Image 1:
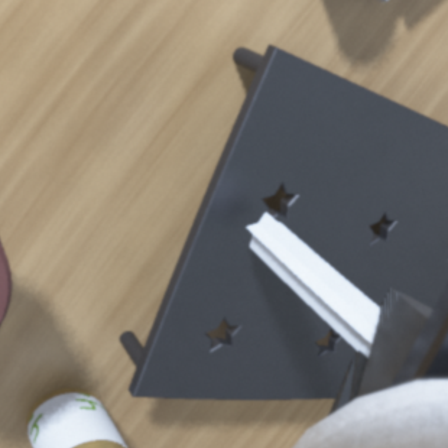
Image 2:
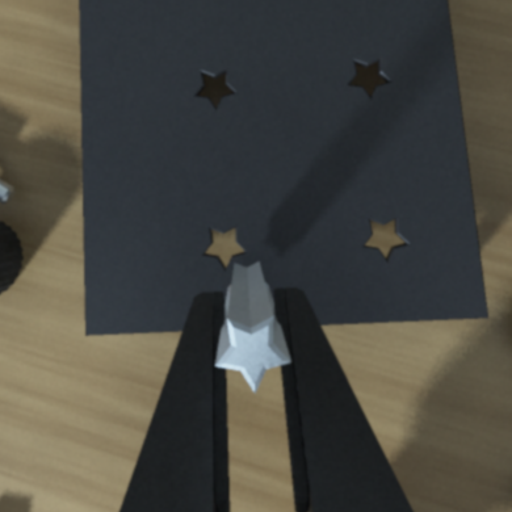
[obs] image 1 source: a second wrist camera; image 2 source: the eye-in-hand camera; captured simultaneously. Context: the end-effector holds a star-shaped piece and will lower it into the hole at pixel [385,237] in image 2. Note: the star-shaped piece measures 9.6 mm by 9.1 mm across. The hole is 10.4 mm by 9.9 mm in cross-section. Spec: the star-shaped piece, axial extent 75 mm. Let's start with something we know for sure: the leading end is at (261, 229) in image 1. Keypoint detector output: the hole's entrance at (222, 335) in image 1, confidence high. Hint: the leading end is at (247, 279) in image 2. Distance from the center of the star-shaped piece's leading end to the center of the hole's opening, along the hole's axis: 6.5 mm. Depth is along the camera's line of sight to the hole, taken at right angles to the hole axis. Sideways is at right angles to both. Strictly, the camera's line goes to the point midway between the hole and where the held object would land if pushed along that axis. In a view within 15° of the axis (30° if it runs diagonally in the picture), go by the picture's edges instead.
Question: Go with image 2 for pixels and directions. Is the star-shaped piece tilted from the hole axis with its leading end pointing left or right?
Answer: Left
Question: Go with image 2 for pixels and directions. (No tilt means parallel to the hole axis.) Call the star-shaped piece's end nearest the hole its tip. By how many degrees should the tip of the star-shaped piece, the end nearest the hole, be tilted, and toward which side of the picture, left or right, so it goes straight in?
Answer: 2.6° to the right
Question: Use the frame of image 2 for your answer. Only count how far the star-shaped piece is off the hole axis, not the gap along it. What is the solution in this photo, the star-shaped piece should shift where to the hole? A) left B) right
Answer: B
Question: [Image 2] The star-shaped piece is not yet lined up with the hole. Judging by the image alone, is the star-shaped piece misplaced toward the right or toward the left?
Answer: Toward the left
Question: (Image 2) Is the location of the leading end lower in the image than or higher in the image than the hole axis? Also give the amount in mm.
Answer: 9.4 mm lower
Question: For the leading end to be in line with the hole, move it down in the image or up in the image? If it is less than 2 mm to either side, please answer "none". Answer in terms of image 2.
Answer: Up
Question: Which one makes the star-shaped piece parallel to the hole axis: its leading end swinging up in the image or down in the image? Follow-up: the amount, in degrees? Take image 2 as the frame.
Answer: 0.0 deg
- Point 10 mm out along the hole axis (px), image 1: (241, 356)
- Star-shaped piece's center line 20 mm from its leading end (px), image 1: (306, 271)
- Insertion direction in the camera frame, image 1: [-0.61, -0.28, 0.74]
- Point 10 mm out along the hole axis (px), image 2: (392, 240)
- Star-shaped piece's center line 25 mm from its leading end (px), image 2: (248, 294)
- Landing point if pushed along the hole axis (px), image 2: (248, 276)
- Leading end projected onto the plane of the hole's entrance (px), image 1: (248, 218)
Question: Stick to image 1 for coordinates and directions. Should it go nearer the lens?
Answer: No
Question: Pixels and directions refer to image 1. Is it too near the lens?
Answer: Yes
